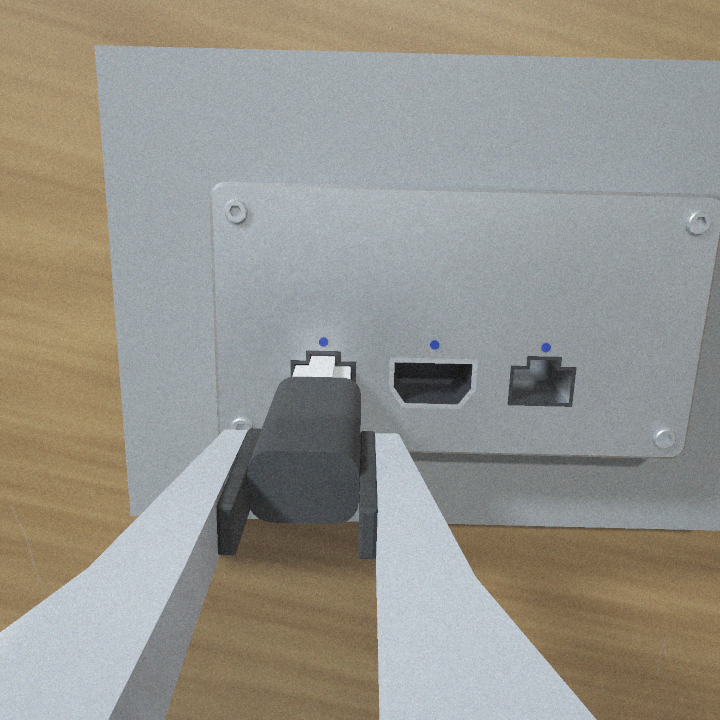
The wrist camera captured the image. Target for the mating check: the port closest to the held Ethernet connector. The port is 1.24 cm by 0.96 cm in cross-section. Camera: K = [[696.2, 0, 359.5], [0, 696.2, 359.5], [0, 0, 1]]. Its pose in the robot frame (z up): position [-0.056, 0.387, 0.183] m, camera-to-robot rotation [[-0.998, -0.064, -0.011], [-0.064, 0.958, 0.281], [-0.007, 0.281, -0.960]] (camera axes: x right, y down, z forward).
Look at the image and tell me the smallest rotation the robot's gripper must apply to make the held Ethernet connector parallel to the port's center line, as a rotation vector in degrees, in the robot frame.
[0, 0, 0]

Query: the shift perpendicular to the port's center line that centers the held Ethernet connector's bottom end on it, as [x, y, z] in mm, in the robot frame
[0.0, 0.1, 0.0]

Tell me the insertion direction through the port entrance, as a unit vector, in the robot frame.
[0.00, 0.00, -1.00]

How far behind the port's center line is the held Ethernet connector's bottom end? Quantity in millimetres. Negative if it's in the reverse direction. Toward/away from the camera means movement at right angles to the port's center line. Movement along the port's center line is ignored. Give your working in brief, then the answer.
Tip at [323, 380], port at [323, 380]
Gap along the axis ≈ 0.2 mm
Pushed straight in, it lands at [323, 380]
Its miss has a component of 0.6 px toward the viewer
Scale that way ≈ 4.43 px/mm
Offset = 0.6 / 4.43 = 0.1 mm
Answer: -0.1
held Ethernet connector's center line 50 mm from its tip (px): [303, 486]
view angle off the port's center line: 18 deg
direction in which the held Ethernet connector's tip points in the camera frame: [0.01, -0.28, 0.96]
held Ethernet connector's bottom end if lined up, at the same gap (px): [323, 381]
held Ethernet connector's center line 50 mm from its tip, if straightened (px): [303, 487]
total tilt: 0 deg
